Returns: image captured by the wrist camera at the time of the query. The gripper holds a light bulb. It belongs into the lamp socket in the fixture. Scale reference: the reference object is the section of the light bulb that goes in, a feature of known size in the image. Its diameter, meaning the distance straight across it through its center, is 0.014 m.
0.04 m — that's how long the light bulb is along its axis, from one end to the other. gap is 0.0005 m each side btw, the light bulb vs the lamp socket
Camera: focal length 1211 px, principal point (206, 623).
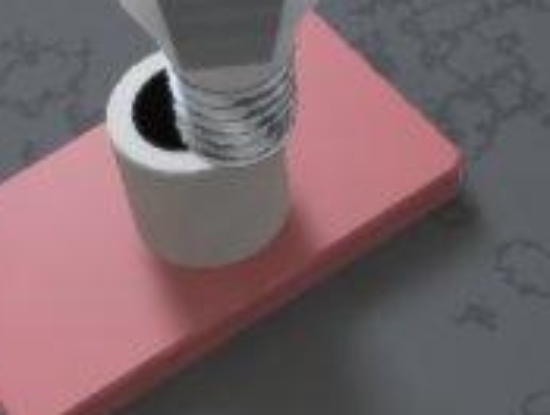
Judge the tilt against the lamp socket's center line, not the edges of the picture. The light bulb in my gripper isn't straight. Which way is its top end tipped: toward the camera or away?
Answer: Toward the camera.
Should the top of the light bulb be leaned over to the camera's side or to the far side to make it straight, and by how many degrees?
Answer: To the far side, 9 degrees.
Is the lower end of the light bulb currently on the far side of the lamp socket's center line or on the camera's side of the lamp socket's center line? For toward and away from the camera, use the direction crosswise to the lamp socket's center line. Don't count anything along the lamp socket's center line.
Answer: Camera's side
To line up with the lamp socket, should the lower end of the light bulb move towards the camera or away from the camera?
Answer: Away
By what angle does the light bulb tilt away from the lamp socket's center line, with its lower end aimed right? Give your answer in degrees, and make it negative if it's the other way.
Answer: -2
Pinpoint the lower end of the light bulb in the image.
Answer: (237, 118)
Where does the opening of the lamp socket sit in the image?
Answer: (191, 105)
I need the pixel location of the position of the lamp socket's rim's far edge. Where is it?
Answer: (183, 60)
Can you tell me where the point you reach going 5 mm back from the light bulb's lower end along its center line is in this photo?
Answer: (234, 89)
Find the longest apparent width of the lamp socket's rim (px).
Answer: 123
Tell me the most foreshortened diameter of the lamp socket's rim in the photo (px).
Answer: 91
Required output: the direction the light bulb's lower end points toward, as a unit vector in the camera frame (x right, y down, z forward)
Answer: [0.08, 0.24, 0.97]
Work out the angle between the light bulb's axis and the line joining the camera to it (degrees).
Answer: 36
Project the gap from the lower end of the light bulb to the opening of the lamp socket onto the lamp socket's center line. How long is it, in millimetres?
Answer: 5.5 mm
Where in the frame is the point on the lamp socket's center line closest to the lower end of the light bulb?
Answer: (184, 69)
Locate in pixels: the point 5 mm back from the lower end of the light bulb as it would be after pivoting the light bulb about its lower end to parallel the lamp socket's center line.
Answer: (231, 84)
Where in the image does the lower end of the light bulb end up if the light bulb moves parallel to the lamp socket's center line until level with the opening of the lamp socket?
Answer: (242, 153)
